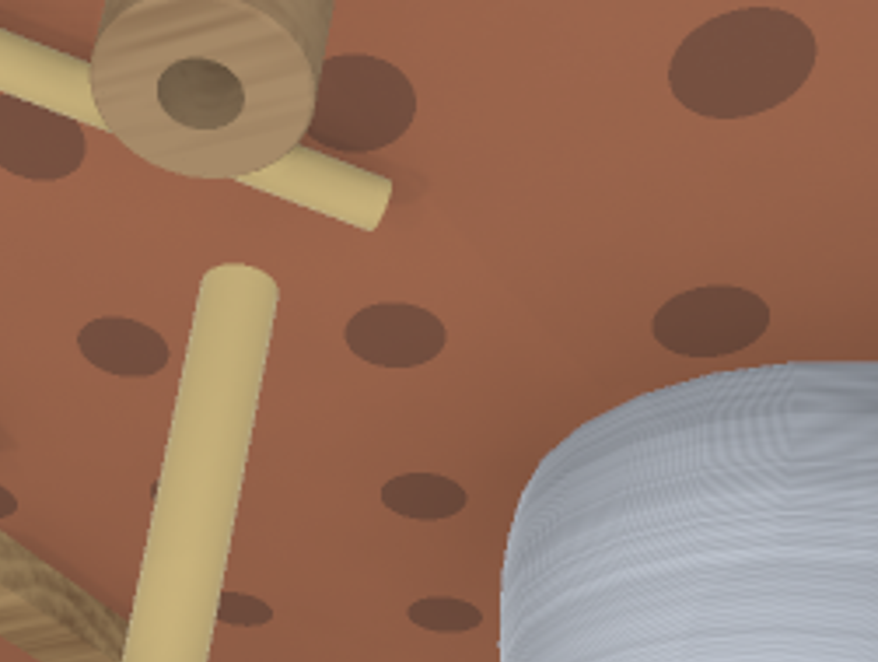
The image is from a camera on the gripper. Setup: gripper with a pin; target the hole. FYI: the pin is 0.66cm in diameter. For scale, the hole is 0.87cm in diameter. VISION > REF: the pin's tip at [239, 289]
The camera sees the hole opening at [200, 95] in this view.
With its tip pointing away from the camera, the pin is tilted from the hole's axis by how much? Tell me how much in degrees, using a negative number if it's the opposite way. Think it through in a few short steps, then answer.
If it were straight, the pin would be seen about 51° from end-on
It's seen about 55° from end-on
Its rear end leans 55 - 51 = 4° farther from the camera, so its tip points closer to the camera
So: -4
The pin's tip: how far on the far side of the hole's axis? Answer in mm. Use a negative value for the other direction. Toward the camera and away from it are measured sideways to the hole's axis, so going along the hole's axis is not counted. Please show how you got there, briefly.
Tip at [239, 289], hole at [200, 95]
Gap along the axis ≈ 30.0 mm
Pushed straight in, it lands at [294, 16]
Its miss has a component of 96.5 px closer to the camera
Scale that way ≈ 8.79 px/mm
Offset = 96.5 / 8.79 = 11.0 mm
So: -11.0
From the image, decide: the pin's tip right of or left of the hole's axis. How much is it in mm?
right, 7.2 mm
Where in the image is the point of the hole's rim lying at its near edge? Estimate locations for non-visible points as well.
[206, 59]
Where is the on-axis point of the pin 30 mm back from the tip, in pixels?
[174, 614]
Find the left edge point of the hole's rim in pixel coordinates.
[157, 85]
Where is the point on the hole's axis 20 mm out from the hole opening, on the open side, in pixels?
[163, 262]
